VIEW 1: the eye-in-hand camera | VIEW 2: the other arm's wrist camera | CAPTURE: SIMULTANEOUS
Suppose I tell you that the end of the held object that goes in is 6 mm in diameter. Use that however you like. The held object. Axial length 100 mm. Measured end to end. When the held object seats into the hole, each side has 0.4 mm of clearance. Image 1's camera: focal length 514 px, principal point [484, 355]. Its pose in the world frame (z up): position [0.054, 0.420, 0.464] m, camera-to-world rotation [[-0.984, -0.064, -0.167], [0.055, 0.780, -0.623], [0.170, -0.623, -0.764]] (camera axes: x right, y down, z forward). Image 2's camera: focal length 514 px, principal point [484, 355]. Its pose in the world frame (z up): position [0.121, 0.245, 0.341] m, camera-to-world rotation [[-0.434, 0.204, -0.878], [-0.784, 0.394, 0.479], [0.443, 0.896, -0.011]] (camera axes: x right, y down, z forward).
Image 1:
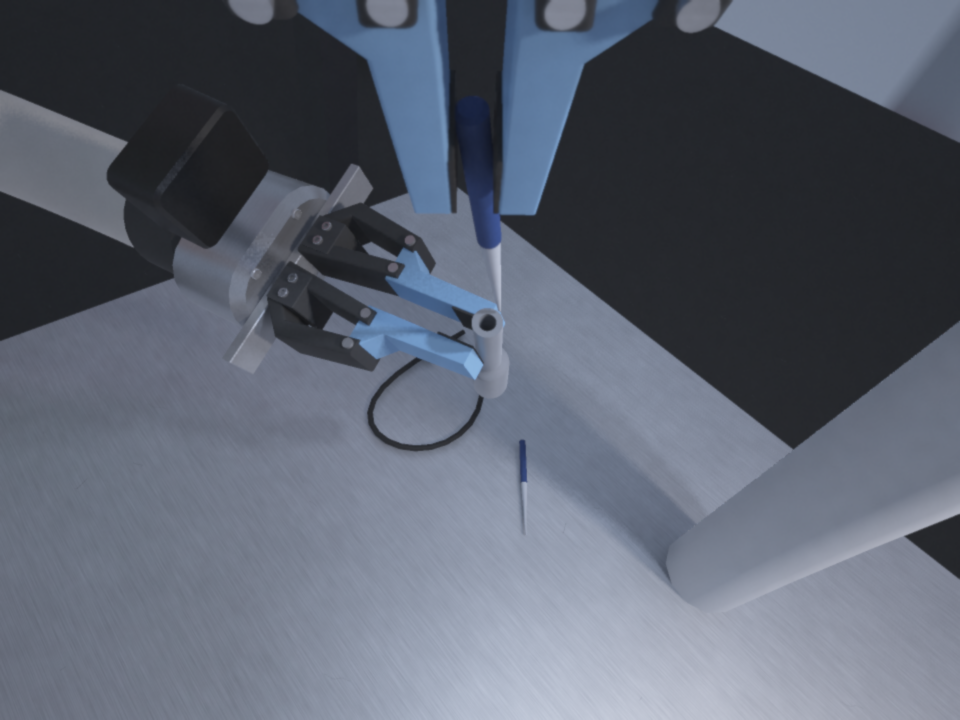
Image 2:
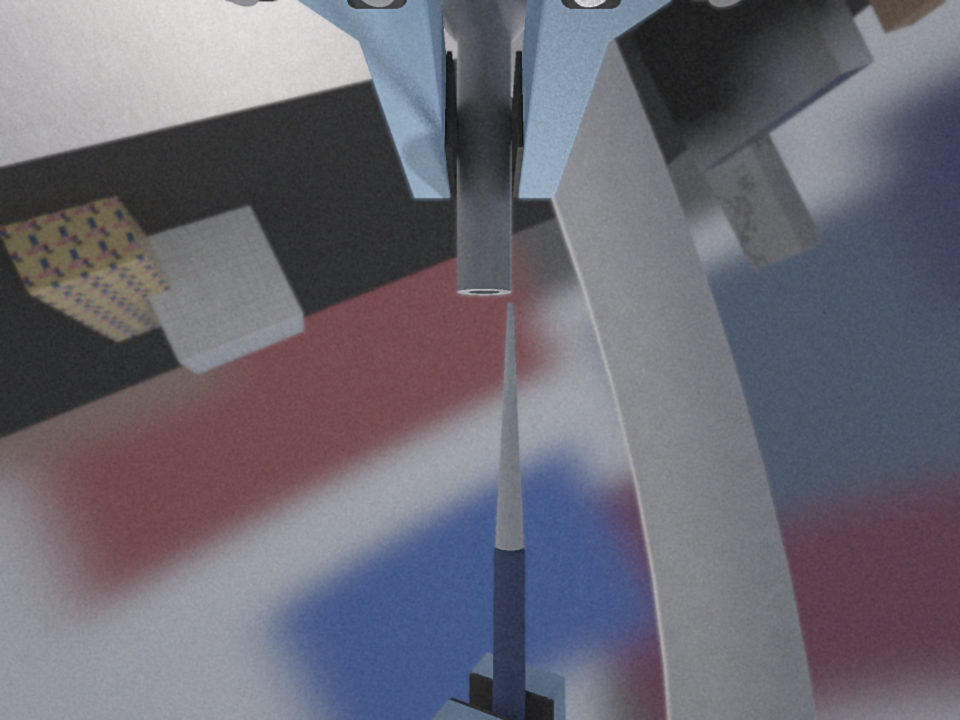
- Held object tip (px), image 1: [499, 309]
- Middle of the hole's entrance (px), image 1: [487, 322]
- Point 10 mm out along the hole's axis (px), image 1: [487, 313]
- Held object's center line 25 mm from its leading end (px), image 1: [495, 281]
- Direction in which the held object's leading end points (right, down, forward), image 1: [0.08, 0.28, 0.96]
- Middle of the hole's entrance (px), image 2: [484, 292]
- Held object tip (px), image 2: [510, 303]
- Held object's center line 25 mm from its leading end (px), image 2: [509, 419]
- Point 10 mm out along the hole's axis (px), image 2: [484, 339]
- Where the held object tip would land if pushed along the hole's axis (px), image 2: [510, 293]
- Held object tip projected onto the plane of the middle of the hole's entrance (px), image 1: [499, 312]

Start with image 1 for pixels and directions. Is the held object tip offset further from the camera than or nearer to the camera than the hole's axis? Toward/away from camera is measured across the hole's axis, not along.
Further

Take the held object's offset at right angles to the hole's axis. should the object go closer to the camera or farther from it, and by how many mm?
closer to the camera, 4.1 mm

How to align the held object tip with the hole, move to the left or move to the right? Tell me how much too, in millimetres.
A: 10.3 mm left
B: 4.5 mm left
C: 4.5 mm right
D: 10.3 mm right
B

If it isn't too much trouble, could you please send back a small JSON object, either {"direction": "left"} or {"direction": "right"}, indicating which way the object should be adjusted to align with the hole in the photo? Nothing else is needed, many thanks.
{"direction": "left"}

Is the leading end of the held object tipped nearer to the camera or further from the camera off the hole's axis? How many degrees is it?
1.4 degrees nearer

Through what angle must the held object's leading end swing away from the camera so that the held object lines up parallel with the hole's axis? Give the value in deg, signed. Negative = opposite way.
1.4

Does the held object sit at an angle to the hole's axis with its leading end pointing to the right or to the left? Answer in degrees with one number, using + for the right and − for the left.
3.4

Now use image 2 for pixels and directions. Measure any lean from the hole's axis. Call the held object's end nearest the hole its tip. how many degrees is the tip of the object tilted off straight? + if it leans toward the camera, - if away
-3.7°

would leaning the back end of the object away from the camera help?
yes

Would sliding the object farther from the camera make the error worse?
Yes

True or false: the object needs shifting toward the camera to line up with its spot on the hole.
True
